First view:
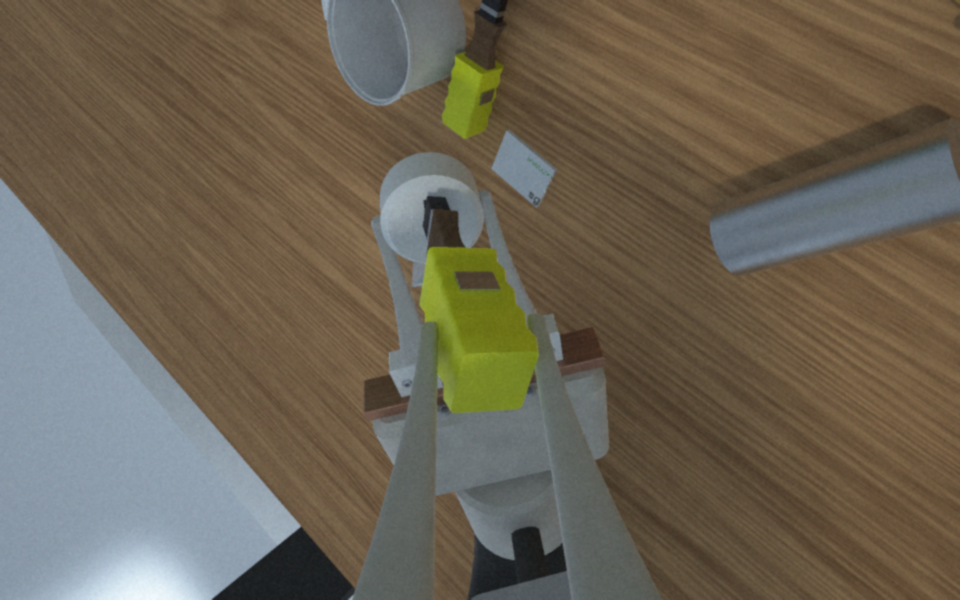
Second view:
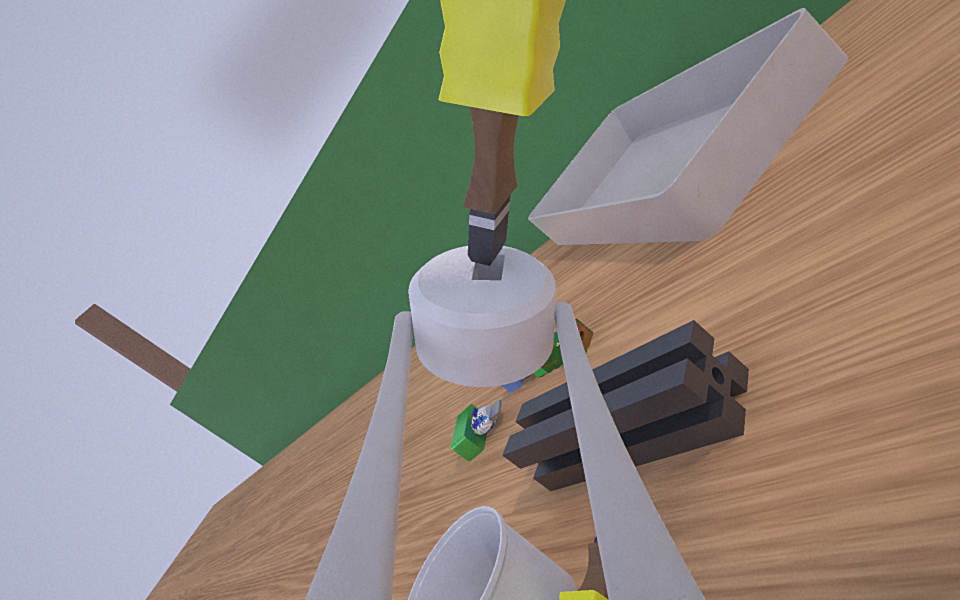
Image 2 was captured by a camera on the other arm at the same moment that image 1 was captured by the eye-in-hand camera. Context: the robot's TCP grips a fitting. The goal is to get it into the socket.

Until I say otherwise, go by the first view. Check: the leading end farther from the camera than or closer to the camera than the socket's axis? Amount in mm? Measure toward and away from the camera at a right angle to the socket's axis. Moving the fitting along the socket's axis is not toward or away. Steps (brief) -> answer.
The first view: leading end at [432, 208], socket at [435, 214]
The second view: leading end at [486, 255], socket at [488, 266]
Let g be the gap along the axis, d the offset away from the first view's camera, and s the offset to the right in the first view
s ≈ -0.6 mm
In the first view it looks -1.9 mm out along the axis: 0.52 g + 0.86 d = -1.9
In the second view it looks 2.4 mm out along the axis: 0.85 g - 0.52 d - 0.05 s = 2.4
Solving: g = 1.0 mm, d = -2.8 mm
=> closer, 2.8 mm
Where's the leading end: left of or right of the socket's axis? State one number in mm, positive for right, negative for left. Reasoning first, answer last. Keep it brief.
Leading end at [432, 208], socket at [435, 214]
Gap along the axis ≈ 1.1 mm
Pushed straight in, it lands at [432, 206]
Its miss has a component of 2.3 px left
Scale that way ≈ 3.53 px/mm
Offset = 2.3 / 3.53 = 0.7 mm
=> -0.7
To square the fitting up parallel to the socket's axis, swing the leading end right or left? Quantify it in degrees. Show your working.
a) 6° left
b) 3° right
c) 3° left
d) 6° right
Leading end at [432, 208]
50 mm back along its center line: [473, 323]
If it were straight, that would be at [450, 325]
The difference has a component of 23.1 px right
At about 4.62 px/mm, that's 23.1 / 4.62 = 5.0 mm
Its rear end leans asin(5.0 / 50) = 6° that way, so its leading end points left
=> d
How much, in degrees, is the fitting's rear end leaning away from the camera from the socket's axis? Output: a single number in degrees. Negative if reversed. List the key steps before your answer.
If it were straight, the fitting would be seen about 31° from end-on
It's seen about 32° from end-on
Its rear end leans 32 - 31 = 1° farther from the camera, so its leading end points closer to the camera
=> 1
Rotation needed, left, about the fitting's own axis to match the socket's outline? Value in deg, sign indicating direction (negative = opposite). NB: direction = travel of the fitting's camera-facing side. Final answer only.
14
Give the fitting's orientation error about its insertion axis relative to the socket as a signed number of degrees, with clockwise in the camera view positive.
14°
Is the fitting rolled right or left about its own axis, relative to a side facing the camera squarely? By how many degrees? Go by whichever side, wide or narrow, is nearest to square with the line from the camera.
right, 25°
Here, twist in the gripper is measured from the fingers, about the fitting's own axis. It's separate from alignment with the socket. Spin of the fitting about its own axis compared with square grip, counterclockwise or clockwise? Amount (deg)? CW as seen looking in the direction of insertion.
clockwise, 14°
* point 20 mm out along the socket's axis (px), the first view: [442, 254]
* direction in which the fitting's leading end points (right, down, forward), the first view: [-0.24, -0.62, 0.75]
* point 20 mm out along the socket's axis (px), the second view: [485, 176]
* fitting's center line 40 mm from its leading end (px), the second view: [501, 57]
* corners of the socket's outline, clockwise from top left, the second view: [477, 254], [505, 254], [501, 280], [471, 279]
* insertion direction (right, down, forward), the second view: [0.04, 0.82, 0.57]
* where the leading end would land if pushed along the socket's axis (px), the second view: [486, 259]
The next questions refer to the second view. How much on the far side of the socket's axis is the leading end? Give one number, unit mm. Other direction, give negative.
2.9
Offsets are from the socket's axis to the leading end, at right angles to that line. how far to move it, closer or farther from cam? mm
closer, 2.9 mm
